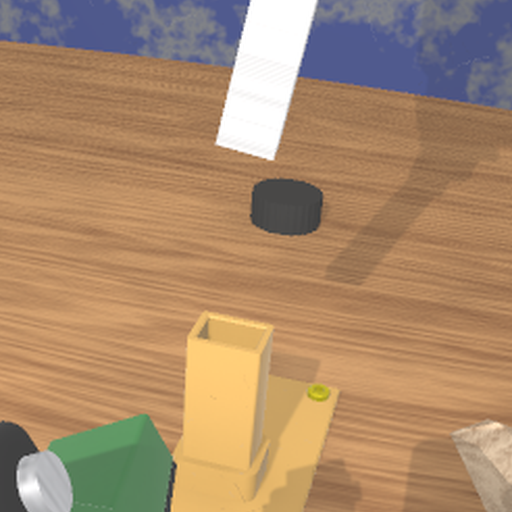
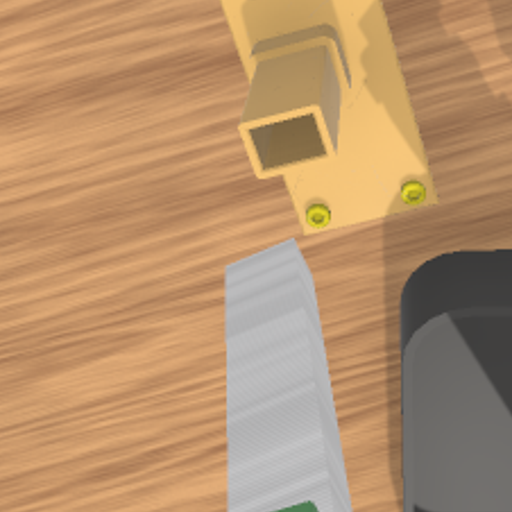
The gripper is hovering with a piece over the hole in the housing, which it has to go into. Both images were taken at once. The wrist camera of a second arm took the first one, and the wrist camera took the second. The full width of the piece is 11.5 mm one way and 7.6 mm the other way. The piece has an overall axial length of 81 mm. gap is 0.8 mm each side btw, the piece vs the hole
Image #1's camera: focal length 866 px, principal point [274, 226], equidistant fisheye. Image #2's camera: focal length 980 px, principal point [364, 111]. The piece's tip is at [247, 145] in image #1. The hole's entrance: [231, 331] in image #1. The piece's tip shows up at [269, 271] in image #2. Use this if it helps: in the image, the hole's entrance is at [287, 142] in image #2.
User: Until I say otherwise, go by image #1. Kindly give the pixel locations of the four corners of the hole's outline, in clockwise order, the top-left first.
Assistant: [208, 315], [265, 327], [254, 348], [196, 336]
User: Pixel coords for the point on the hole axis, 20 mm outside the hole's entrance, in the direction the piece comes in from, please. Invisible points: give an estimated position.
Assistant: [237, 250]
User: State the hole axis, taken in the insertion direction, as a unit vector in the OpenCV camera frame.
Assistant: [-0.09, 0.90, 0.42]
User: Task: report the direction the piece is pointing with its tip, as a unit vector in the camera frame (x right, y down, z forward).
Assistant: [-0.24, 0.87, 0.43]
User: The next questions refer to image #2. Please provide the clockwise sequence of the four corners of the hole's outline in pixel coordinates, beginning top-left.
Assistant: [248, 130], [312, 113], [326, 155], [263, 170]
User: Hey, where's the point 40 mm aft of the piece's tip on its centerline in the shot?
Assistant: [285, 445]
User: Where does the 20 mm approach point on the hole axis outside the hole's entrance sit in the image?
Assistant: [278, 192]
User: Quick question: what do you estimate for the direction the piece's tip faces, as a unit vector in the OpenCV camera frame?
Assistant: [-0.14, -0.37, 0.92]
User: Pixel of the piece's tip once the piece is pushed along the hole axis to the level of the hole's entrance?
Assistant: [290, 146]
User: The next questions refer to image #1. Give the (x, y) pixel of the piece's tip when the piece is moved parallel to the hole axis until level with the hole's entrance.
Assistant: [231, 334]
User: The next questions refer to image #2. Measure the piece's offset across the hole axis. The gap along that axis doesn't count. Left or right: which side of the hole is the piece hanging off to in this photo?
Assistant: right
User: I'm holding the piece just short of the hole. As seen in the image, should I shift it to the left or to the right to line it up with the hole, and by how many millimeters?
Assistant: To the left, 1 mm
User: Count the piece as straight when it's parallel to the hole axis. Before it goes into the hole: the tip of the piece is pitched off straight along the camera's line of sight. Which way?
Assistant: Away from the lens
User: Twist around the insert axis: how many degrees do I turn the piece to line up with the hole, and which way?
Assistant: 5.4°, clockwise
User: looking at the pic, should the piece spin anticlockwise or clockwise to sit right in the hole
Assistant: clockwise
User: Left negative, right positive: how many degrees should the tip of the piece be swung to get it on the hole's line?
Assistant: 7.8°
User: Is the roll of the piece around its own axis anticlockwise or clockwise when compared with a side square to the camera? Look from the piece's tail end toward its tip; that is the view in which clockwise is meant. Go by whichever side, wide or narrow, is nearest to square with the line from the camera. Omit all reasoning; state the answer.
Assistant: anticlockwise
